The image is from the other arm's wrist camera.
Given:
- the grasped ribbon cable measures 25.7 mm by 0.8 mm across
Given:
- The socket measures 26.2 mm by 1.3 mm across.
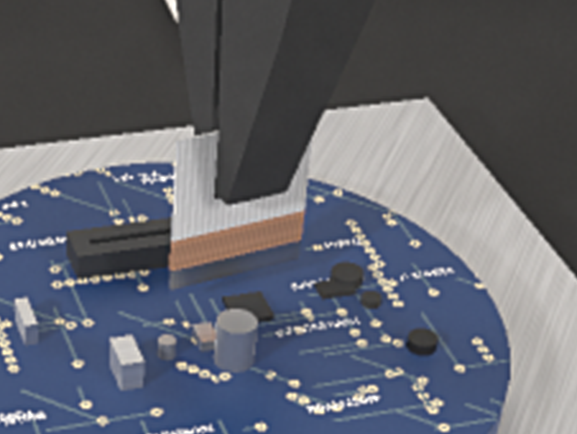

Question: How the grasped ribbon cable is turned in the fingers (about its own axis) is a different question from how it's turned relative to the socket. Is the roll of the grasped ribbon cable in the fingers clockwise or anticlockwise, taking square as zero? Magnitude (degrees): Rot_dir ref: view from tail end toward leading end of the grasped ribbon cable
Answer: 0°
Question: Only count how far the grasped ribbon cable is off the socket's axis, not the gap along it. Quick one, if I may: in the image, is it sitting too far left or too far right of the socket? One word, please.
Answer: right
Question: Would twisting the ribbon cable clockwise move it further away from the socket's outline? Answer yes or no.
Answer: No
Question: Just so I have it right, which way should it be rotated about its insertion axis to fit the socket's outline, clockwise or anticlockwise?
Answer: Clockwise
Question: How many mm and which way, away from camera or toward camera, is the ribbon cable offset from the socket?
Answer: 12.1 mm toward the camera.
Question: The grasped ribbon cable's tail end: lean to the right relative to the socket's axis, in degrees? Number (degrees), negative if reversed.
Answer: 0
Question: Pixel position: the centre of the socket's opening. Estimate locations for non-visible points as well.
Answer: (159, 232)
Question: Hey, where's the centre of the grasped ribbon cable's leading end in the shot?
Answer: (234, 272)
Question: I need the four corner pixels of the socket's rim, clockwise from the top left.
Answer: (89, 239), (226, 220), (228, 224), (91, 243)
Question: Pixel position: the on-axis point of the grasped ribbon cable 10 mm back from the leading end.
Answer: (238, 224)
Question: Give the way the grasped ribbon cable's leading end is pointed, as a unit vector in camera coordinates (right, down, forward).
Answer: [-0.05, 0.71, 0.71]
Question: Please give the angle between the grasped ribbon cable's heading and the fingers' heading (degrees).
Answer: 0°
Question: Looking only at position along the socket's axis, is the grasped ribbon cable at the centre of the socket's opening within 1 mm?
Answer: yes
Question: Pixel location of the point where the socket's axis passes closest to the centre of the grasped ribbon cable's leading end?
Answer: (159, 229)
